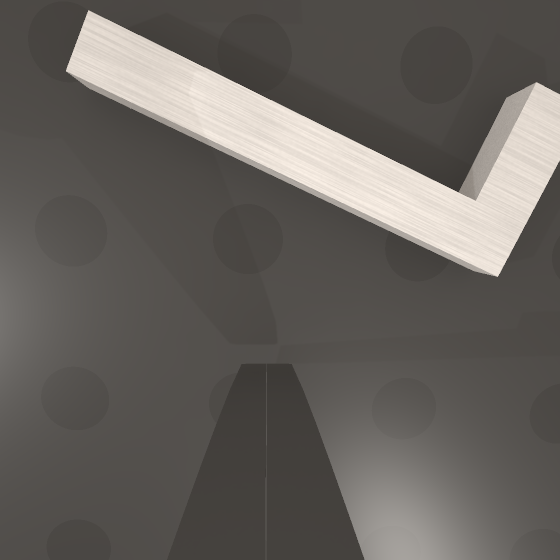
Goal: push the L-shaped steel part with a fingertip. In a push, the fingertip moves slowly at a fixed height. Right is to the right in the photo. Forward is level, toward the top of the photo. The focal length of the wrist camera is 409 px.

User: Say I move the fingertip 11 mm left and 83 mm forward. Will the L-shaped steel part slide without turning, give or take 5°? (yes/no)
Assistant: no
